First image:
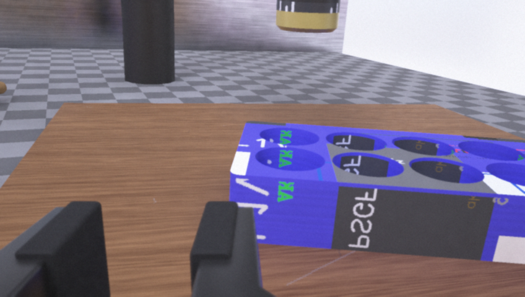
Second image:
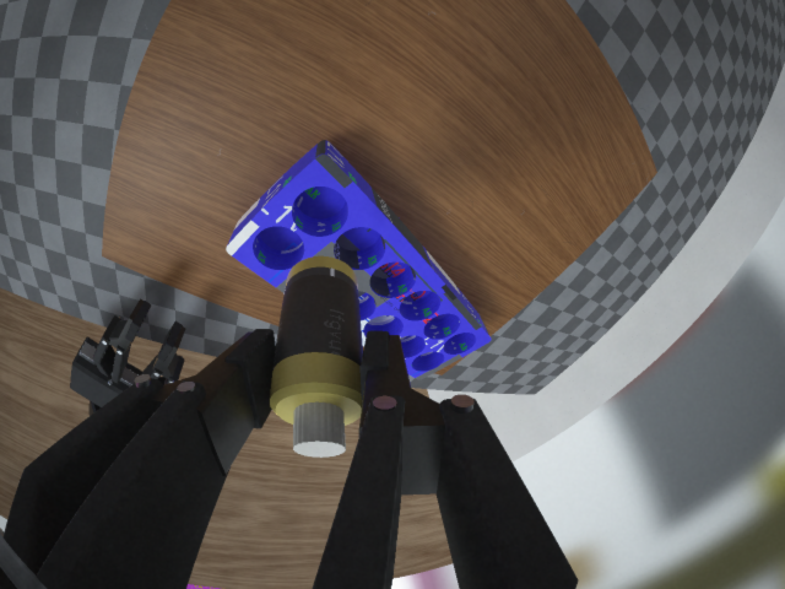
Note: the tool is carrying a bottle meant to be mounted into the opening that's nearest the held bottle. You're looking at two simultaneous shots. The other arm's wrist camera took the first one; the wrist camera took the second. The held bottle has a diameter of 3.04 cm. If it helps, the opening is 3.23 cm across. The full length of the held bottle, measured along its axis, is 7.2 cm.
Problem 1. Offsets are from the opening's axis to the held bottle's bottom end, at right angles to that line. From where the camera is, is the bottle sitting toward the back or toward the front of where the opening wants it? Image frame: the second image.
back
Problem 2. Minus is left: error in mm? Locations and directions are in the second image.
1.6 mm
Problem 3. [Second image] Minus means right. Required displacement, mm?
1.6 mm
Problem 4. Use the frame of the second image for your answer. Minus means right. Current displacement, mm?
-1.6 mm
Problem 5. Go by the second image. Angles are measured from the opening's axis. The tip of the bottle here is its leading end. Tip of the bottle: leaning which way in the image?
Right
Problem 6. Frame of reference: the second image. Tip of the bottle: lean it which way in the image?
Left
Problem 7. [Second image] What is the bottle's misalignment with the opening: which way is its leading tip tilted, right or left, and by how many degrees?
Right, 3 degrees
